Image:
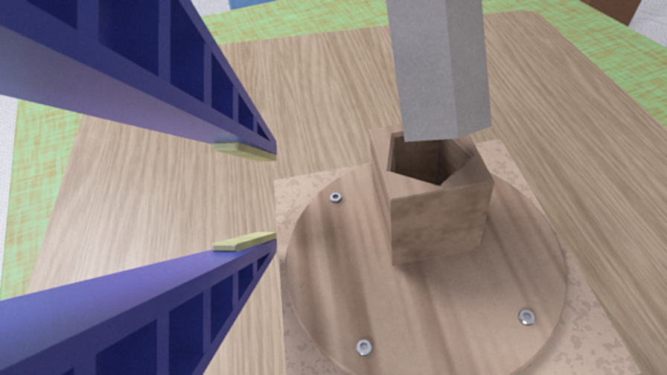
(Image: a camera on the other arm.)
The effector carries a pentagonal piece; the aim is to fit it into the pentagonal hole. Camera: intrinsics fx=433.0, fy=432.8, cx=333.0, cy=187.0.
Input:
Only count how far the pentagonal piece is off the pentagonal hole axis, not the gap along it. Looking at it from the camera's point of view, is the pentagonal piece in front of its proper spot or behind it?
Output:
front
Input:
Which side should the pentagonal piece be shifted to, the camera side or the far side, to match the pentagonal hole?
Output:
The far side, 2.5 mm.
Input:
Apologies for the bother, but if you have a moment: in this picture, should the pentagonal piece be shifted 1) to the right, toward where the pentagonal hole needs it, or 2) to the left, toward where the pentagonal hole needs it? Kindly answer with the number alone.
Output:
2
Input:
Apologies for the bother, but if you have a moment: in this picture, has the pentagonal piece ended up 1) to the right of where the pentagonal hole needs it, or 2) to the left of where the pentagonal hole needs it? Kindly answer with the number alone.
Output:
1
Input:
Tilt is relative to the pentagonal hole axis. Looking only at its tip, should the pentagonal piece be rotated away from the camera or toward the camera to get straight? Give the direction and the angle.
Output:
Away from the camera, 32°
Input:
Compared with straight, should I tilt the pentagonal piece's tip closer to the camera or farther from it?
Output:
Farther from the camera.
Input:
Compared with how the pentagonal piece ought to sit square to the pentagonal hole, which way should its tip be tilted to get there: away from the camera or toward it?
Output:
Away from the camera
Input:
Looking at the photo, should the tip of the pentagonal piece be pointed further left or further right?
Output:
It should be pointed further left.
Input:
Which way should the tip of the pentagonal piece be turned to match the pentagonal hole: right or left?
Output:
Left
